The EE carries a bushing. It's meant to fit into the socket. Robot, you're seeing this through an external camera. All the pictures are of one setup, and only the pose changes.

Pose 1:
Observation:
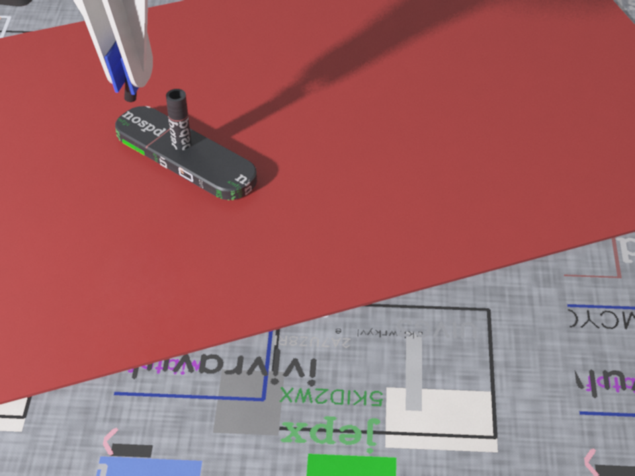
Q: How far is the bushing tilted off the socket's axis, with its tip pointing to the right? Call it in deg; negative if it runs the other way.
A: -10

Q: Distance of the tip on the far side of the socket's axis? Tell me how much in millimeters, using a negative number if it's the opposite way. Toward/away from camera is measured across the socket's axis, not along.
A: -8
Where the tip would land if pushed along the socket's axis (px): [132, 110]

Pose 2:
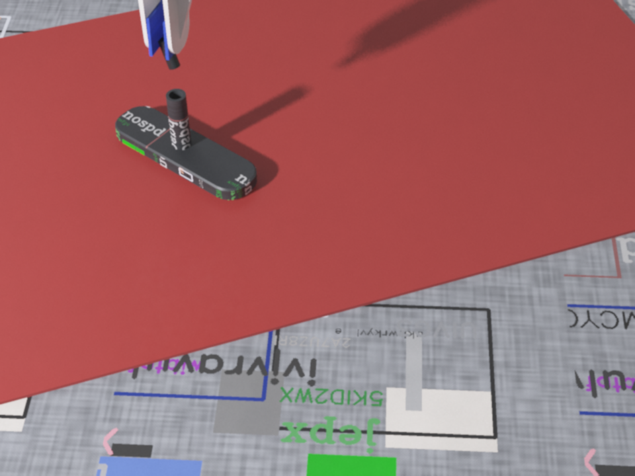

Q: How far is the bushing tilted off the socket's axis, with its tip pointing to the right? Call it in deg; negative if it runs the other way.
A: +14

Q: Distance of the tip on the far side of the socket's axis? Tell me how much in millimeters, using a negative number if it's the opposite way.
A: +3
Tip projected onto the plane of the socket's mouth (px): [177, 90]

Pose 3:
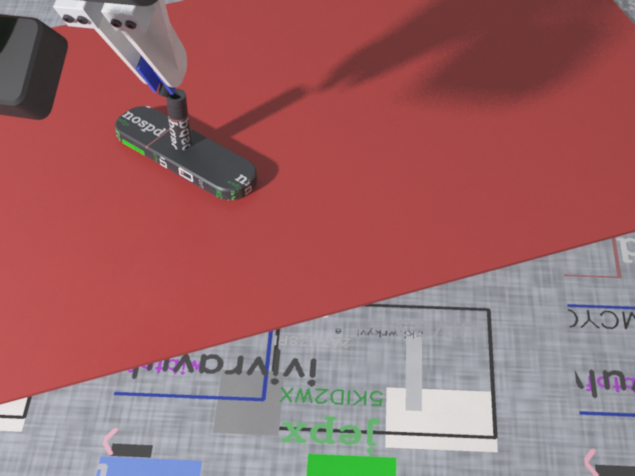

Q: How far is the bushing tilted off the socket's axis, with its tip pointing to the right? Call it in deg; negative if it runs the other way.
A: -20

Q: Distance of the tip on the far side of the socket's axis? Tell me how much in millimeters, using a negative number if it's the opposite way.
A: -11
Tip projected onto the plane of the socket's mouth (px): [165, 109]

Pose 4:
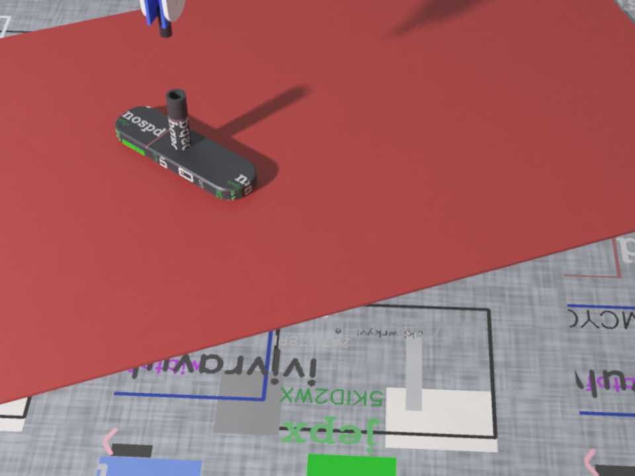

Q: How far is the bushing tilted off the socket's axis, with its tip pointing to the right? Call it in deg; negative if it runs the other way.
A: 0

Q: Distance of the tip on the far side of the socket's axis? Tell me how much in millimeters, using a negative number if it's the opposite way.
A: +4
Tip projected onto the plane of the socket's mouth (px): [173, 90]

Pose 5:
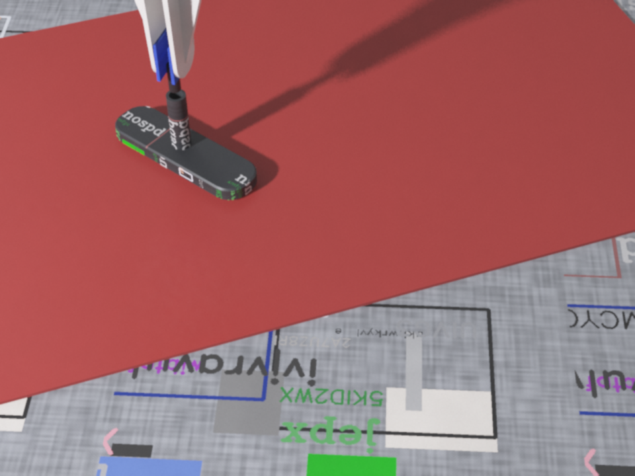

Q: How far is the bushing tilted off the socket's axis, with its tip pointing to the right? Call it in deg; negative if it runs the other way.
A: 0

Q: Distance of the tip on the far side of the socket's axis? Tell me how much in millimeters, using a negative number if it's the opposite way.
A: 0
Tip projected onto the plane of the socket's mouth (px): [175, 94]

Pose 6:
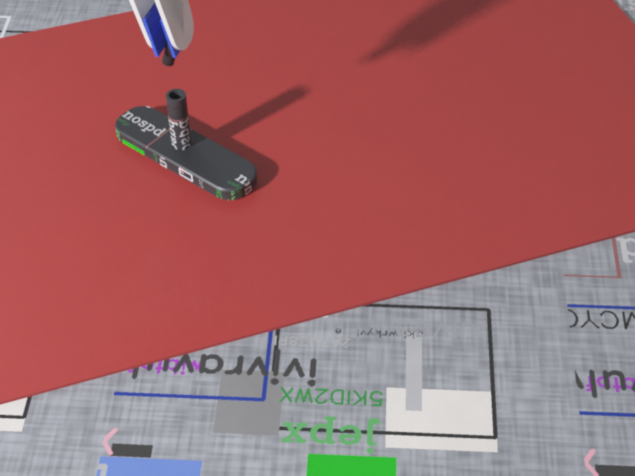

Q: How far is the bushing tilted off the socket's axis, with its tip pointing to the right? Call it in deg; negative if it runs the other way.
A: -15

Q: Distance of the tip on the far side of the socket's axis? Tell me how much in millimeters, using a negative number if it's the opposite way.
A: -4
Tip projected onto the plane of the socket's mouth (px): [172, 99]

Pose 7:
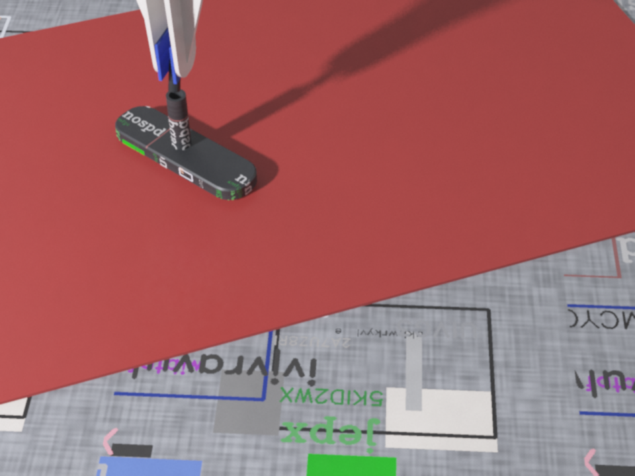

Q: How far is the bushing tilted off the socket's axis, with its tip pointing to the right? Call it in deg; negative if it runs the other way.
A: -8

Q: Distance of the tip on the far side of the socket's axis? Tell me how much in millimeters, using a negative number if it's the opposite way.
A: -1
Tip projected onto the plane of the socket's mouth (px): [174, 96]

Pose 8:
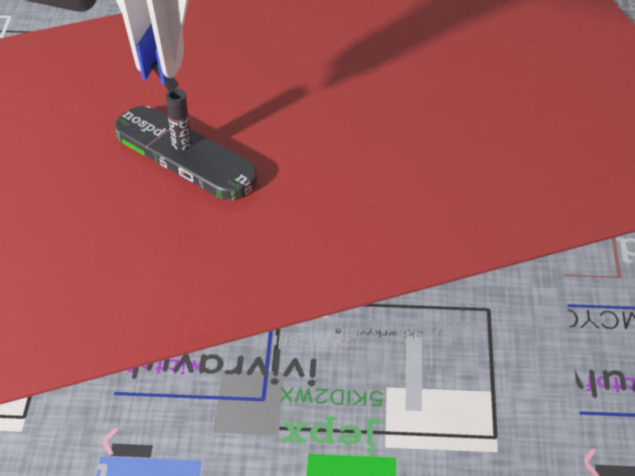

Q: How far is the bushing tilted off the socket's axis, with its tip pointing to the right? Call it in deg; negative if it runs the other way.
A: +27

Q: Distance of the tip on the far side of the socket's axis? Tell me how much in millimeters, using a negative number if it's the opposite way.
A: -8
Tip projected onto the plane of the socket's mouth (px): [175, 103]
